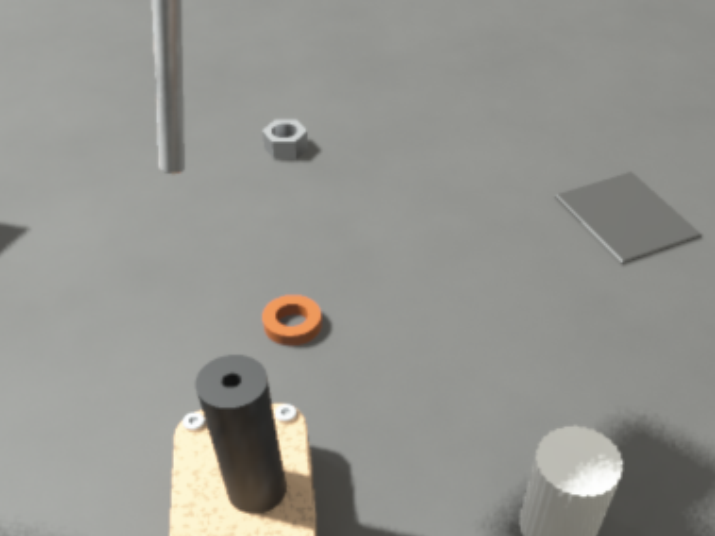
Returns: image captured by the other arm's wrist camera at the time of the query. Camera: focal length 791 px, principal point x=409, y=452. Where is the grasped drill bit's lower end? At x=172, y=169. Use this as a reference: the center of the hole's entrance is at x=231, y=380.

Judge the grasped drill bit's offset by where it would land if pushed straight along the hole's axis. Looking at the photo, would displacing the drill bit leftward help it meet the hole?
No
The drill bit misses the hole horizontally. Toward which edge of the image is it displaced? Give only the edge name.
left
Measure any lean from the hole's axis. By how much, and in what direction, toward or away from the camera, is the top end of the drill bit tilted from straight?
8° away from the camera
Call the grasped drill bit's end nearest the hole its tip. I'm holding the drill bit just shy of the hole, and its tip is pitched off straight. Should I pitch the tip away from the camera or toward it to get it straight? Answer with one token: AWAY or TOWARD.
AWAY
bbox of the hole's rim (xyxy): [221, 373, 241, 388]
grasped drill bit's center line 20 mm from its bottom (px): x=168, y=41
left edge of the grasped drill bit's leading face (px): x=161, y=169
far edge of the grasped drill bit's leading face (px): x=170, y=165
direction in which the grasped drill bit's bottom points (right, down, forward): [-0.17, 0.73, 0.66]
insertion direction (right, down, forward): [-0.02, 0.60, 0.80]
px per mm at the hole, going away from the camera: 3.3
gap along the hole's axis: 53.0 mm
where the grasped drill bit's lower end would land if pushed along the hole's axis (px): x=224, y=381
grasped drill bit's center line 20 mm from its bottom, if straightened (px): x=142, y=49
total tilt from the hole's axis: 14 degrees
